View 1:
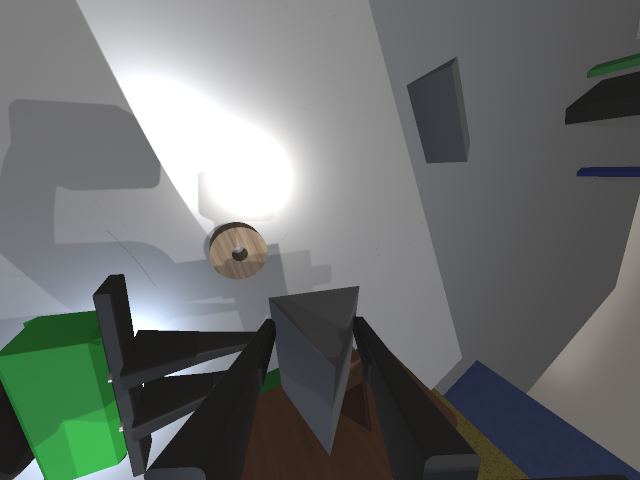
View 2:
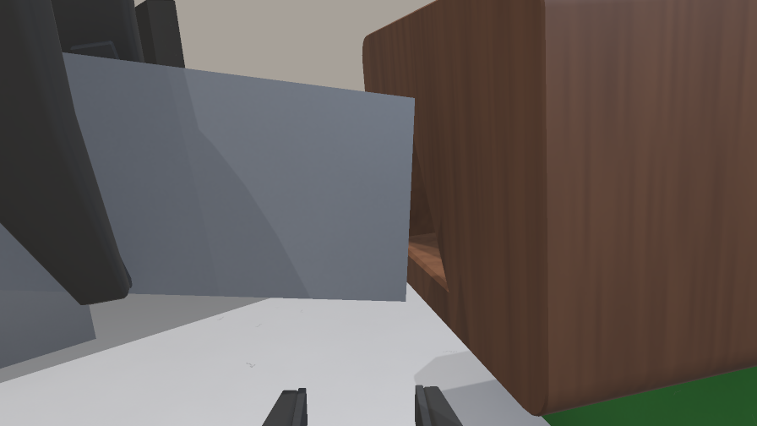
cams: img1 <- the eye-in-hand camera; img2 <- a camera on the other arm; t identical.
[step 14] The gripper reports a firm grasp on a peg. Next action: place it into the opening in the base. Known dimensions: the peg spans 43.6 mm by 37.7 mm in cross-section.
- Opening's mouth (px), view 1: [344, 388]
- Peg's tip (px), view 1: [320, 402]
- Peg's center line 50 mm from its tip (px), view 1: [320, 349]
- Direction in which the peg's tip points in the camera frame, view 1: [-0.01, 0.86, 0.51]
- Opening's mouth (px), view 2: [412, 211]
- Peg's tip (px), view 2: [393, 203]
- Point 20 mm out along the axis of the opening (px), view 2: [341, 220]
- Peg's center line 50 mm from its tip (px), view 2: [166, 186]
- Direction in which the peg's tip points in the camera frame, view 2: [0.96, 0.07, 0.26]
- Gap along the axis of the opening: 11 mm
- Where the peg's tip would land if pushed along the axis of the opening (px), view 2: [436, 197]
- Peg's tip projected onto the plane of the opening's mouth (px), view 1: [321, 414]

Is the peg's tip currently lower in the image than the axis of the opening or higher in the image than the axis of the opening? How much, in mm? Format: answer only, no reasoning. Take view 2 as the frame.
Higher, 3 mm

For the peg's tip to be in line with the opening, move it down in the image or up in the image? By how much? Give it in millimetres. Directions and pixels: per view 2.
Down, 3 mm

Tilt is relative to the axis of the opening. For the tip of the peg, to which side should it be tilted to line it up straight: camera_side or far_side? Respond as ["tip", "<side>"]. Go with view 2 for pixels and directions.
["tip", "camera_side"]

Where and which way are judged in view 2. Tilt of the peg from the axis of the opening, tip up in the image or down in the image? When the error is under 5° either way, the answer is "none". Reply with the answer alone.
Down

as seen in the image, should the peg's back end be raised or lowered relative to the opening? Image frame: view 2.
it should be lowered.

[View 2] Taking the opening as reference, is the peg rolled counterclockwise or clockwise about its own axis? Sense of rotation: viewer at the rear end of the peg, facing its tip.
Clockwise

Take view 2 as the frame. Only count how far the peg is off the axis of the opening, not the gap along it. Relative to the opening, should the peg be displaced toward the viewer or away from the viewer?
Away from the viewer

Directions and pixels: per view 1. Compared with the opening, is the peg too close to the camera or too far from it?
Too close

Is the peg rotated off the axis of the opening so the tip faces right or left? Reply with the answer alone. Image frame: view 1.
Left

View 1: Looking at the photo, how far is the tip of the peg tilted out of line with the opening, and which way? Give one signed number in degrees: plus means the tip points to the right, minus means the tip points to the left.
-5°

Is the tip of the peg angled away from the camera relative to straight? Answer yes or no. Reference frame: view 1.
yes
